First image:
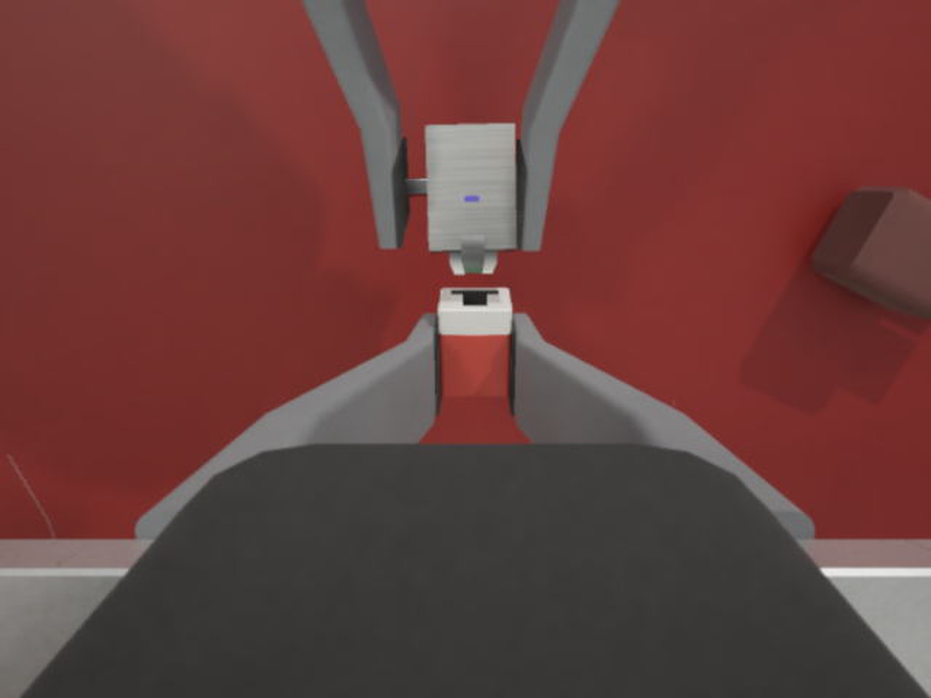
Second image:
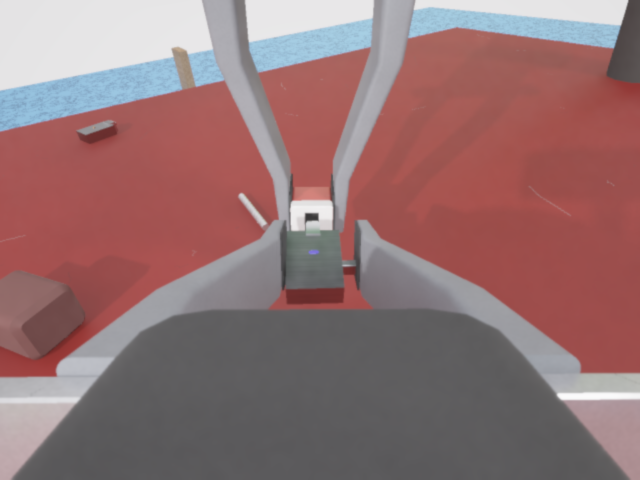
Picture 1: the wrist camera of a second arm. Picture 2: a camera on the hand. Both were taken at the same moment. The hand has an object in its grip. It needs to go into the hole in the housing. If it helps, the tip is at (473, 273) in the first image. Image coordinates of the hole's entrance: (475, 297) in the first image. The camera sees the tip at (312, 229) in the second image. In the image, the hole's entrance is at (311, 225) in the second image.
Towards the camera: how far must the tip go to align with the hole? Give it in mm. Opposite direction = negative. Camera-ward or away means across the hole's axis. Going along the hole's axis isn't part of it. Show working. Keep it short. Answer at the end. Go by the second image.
The second image: tip at (312, 229), hole at (311, 225)
The first image: tip at (473, 273), hole at (475, 297)
Let g be the gap along the axis, d the offset away from the second image's camera, and s the offset to the right in the second image
s ≈ 0.4 mm
In the second image it looks 1.5 mm out along the axis: 0.43 g + 0.9 d = 1.5
In the first image it looks 6.1 mm out along the axis: 0.95 g + 0.32 d = 6.1
Solving: g = 7.0 mm, d = -1.7 mm
Final answer: -1.7

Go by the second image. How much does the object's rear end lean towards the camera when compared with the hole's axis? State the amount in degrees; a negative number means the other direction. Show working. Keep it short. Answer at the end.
If it were straight, the object would be seen about 26° from end-on
It's seen about 45° from end-on
Its rear end leans 45 - 26 = 19° away from the camera, so its tip points towards the camera
Final answer: -19

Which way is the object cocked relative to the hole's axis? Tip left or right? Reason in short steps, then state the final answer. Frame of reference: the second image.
Tip at (312, 229)
30 mm back along its center line: (314, 286)
If it were straight, that would be at (312, 266)
The difference has a component of 2.2 px right
At about 2.74 px/mm, that's 2.2 / 2.74 = 0.8 mm
Its rear end leans asin(0.8 / 30) = 2° that way, so its tip points left
Final answer: left

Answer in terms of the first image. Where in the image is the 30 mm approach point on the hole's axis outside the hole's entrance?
(475, 177)

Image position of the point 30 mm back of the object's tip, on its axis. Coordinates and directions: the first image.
(470, 149)

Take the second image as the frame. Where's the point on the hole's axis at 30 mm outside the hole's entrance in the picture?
(311, 260)

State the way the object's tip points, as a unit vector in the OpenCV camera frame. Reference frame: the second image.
[-0.05, -0.74, 0.68]

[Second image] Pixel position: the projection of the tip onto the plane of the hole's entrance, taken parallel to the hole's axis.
(312, 222)

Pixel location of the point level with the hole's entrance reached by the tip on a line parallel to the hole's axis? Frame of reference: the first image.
(473, 299)
